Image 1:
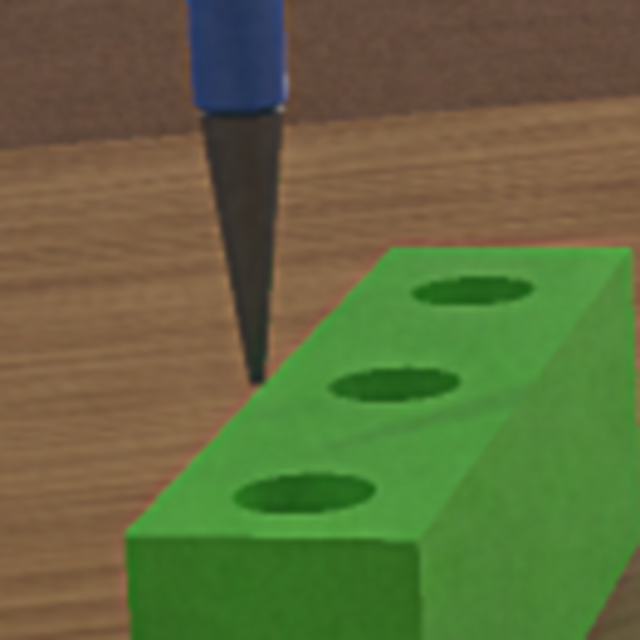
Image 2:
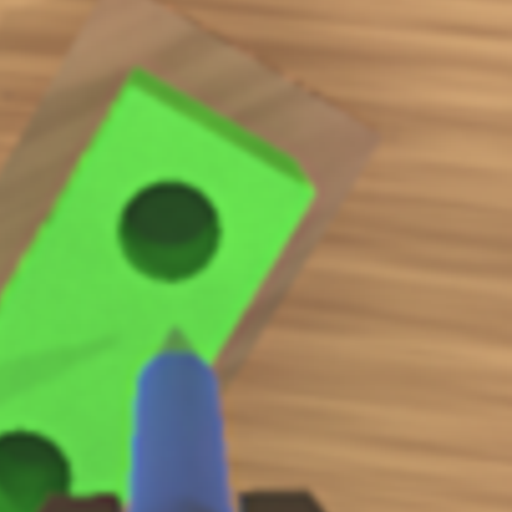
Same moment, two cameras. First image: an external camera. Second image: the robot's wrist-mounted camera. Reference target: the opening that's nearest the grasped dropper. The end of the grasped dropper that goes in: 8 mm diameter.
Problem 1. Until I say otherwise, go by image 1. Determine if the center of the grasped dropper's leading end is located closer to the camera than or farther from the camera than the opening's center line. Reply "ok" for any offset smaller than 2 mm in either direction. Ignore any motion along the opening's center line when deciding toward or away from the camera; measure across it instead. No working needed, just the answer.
Farther

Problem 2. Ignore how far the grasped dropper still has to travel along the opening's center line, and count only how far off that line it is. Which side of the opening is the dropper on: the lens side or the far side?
the far side

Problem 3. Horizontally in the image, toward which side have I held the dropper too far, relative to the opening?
The left.

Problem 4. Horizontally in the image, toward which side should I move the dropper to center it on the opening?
The right.

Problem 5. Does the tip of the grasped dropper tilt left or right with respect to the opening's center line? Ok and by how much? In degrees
0.0°

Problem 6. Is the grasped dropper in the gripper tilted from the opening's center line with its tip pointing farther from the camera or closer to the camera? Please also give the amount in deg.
0.0°
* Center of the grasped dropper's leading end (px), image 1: [257, 383]
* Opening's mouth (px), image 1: [304, 493]
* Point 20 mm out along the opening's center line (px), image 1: [292, 281]
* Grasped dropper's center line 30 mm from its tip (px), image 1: [238, 69]
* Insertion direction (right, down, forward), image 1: [0.05, 0.98, 0.21]
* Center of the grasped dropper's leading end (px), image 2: [175, 331]
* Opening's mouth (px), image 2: [169, 231]
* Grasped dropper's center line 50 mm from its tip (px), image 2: [178, 456]
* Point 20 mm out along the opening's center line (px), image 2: [169, 261]
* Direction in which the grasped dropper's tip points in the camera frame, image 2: [0.04, -0.18, 0.98]
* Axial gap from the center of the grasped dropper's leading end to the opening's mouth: 7.8 mm
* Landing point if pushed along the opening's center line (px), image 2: [175, 317]
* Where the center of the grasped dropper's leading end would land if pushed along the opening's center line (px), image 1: [261, 464]

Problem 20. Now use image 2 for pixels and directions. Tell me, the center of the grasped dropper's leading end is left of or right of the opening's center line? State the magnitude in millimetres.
Right, 0.8 mm

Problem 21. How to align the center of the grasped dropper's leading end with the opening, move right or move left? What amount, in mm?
Left, 0.8 mm
